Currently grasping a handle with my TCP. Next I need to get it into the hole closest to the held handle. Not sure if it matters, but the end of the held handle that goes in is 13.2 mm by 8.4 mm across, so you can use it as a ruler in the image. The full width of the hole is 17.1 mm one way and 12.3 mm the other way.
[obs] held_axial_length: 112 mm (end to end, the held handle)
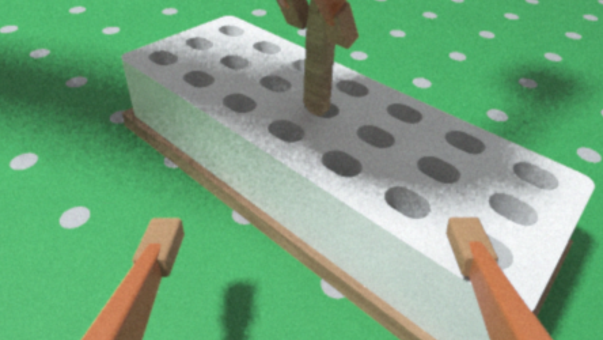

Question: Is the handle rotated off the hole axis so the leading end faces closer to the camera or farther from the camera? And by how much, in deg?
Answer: 0°
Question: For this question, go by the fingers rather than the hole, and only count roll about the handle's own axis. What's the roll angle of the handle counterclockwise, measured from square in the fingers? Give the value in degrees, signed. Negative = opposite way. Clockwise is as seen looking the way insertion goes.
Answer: 0
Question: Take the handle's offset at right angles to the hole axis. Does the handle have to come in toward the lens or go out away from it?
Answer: out
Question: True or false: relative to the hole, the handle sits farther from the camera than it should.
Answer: False
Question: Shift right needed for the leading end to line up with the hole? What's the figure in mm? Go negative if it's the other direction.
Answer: 2
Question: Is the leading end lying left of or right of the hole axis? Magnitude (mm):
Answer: 2 mm left
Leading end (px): (316,111)
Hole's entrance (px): (321,107)
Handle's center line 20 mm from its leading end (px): (318,72)
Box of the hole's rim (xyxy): [304, 98, 339, 118]
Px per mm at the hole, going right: 2.2
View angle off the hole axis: 55°
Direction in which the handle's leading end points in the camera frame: [-0.04, 0.80, 0.59]
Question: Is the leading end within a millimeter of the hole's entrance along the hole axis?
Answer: Yes
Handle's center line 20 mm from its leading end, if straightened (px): (318,72)
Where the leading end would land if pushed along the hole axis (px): (316,111)
